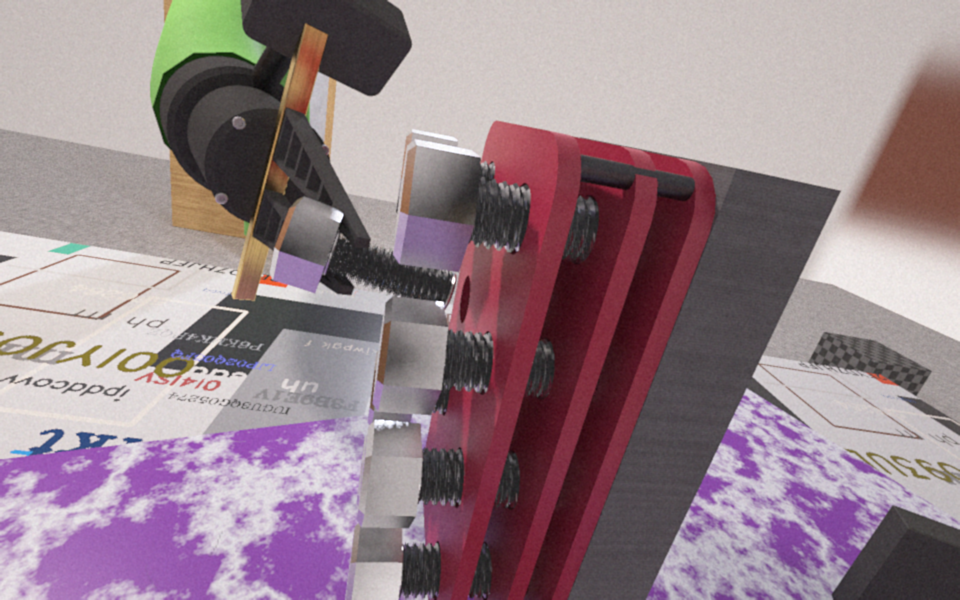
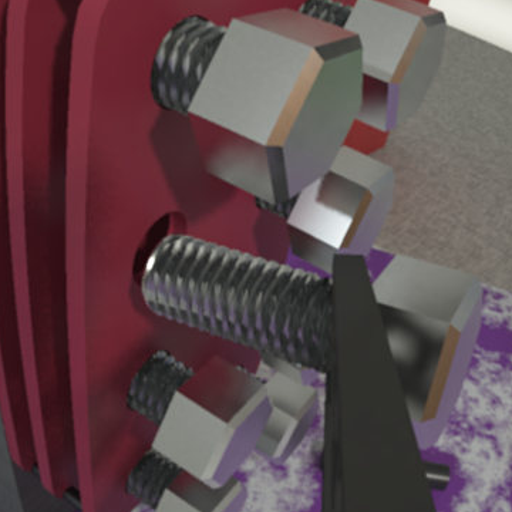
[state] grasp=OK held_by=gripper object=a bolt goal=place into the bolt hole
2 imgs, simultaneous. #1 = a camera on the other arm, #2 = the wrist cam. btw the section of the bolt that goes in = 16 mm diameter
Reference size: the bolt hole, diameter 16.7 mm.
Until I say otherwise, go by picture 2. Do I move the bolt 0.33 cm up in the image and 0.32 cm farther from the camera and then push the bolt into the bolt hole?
No. Tilt the bolt's back end 10.1° down in the image and 7.9° farther from the camera, pivoting on its tip. Then make that move, and slide it straight in.
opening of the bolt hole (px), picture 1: (464, 299)
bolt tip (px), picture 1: (448, 292)
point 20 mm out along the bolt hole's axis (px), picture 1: (406, 291)
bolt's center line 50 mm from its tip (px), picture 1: (304, 242)
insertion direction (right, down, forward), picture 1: [0.97, 0.13, 0.21]
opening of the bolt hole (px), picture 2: (160, 249)
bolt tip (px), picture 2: (167, 273)
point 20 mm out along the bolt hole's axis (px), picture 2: (243, 297)
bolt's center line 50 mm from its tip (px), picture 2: (421, 355)
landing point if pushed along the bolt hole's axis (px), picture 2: (145, 260)
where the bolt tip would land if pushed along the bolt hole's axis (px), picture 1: (463, 294)

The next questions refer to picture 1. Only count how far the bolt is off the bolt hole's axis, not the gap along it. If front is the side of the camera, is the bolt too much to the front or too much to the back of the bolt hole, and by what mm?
Too much to the back, 4.3 mm.
